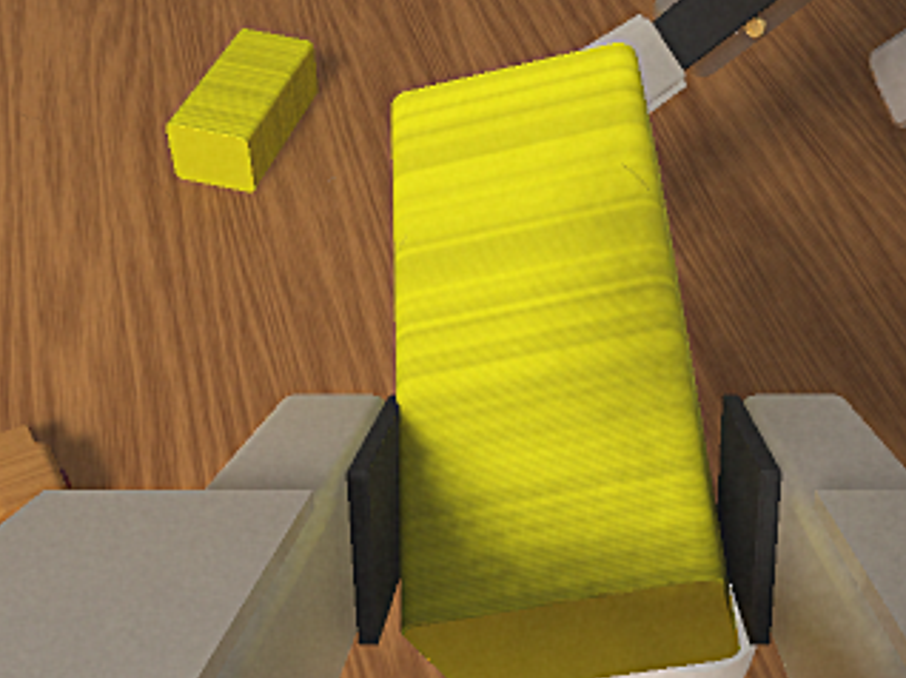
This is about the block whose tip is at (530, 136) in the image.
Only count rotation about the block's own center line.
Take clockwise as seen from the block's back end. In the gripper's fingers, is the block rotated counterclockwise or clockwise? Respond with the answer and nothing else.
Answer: Counterclockwise
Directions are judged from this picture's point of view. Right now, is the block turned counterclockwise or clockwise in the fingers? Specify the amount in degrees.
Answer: 12° counterclockwise
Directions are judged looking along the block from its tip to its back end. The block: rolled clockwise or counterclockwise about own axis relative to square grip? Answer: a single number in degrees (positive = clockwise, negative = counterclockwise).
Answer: 12
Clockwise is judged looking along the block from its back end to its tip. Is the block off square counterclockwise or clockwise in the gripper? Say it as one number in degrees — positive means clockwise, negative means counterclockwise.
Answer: -12
